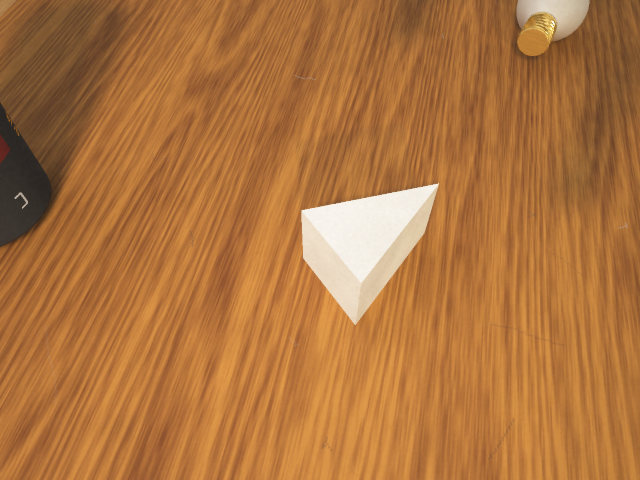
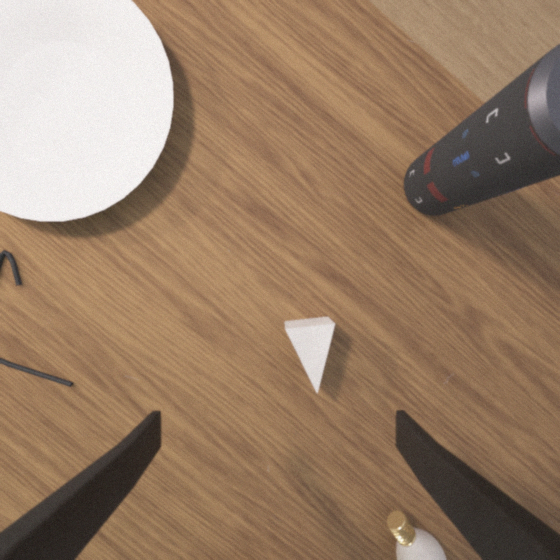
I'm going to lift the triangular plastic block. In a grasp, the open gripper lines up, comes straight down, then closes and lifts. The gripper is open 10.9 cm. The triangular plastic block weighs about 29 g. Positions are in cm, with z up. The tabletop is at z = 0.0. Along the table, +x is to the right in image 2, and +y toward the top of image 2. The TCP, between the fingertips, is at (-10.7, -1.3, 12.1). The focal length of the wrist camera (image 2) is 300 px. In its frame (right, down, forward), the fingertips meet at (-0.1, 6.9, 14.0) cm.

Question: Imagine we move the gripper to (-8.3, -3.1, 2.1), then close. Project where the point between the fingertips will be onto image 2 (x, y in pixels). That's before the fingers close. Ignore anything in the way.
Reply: (308, 384)

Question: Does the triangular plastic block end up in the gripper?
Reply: Yes
